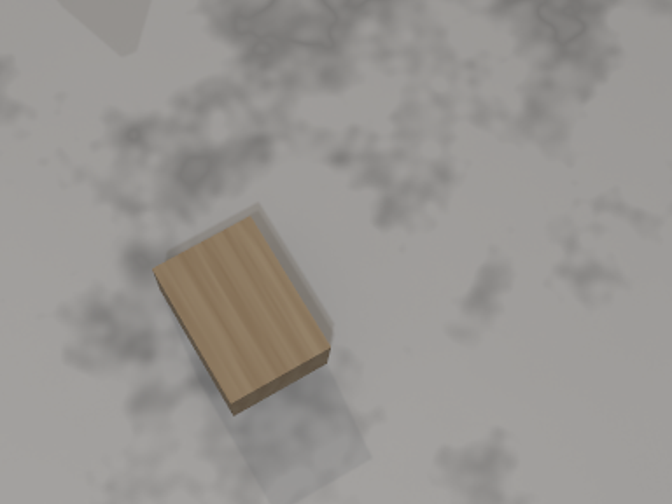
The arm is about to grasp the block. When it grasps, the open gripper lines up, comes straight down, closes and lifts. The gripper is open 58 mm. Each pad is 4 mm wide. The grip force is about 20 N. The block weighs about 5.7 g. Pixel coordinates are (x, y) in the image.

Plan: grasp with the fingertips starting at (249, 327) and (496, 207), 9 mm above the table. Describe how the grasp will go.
A finger hits the block on the way in.
